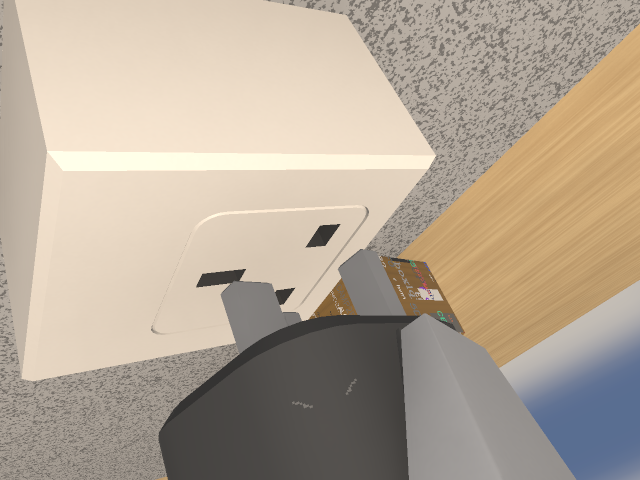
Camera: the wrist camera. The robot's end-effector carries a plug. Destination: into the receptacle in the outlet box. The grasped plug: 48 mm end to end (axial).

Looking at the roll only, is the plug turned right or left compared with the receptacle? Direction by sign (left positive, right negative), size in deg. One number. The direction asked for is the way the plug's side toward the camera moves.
-16
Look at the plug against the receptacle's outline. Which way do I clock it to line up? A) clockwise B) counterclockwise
B
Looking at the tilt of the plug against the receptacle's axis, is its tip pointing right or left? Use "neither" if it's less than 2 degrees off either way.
neither
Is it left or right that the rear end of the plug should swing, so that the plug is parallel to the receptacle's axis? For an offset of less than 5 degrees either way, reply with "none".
none
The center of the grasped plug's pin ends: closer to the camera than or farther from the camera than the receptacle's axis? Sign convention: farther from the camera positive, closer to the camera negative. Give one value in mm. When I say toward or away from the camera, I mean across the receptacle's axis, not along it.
-6.5
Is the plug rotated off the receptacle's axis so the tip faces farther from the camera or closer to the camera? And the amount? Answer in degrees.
1 degree closer
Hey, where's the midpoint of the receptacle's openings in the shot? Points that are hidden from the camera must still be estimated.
[257, 273]
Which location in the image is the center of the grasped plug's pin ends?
[278, 288]
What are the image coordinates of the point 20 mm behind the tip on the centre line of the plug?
[319, 395]
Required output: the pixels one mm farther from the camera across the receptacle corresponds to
2.4
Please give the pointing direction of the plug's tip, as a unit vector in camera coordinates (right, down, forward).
[-0.35, -0.82, 0.45]
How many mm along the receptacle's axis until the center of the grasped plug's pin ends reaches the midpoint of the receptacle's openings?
7.4 mm
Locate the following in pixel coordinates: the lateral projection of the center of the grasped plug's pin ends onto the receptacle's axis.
[270, 307]
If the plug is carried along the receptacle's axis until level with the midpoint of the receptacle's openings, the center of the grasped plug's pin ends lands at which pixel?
[264, 253]
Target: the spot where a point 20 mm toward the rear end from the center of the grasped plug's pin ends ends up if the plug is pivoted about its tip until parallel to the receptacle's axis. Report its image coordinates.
[322, 393]
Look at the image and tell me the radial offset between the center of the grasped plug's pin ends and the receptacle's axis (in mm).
7.0
